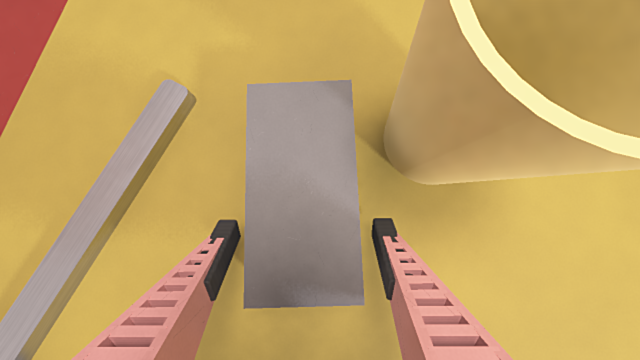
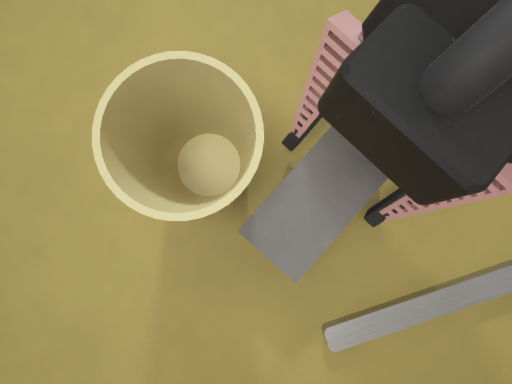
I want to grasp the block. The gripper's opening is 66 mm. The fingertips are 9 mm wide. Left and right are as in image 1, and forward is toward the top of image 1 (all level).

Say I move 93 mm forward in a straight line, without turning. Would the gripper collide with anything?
Yes.
